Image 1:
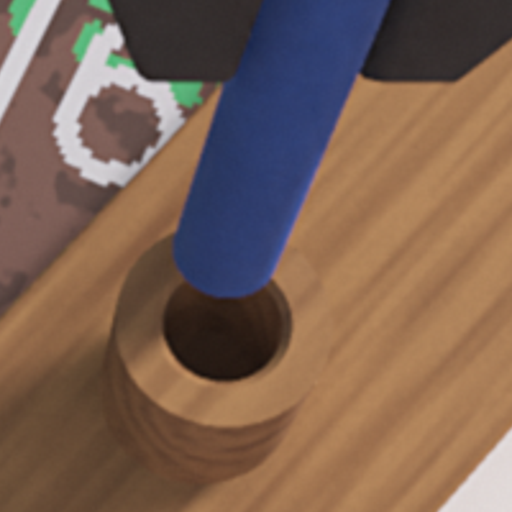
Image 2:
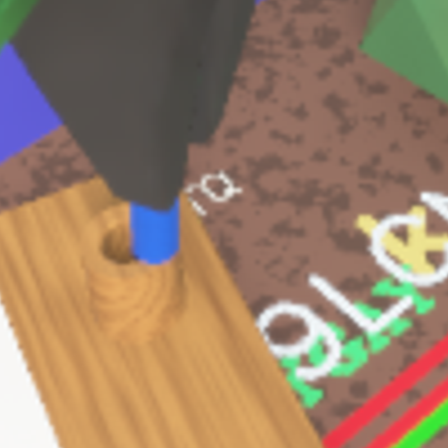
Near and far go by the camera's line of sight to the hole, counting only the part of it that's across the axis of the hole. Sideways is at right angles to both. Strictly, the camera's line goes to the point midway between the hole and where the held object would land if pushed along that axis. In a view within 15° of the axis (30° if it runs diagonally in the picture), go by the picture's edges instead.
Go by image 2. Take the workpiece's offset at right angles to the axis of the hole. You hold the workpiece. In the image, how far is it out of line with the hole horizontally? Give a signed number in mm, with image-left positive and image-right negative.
-4 mm

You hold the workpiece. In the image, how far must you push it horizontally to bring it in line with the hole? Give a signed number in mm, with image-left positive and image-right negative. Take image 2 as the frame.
+4 mm

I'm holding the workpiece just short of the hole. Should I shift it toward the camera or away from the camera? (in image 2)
I should shift it away from the camera.

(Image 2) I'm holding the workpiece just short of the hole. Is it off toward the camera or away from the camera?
It's off toward the camera.

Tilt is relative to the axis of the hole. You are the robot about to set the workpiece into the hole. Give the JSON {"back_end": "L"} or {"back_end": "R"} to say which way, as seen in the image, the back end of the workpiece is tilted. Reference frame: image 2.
{"back_end": "R"}

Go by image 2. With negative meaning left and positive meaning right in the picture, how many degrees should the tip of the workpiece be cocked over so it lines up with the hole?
4.4°

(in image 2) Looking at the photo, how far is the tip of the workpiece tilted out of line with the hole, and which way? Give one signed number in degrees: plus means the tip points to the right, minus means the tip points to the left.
-4.4°

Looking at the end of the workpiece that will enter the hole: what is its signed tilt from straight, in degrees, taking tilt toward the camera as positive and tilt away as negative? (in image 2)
-7.3°
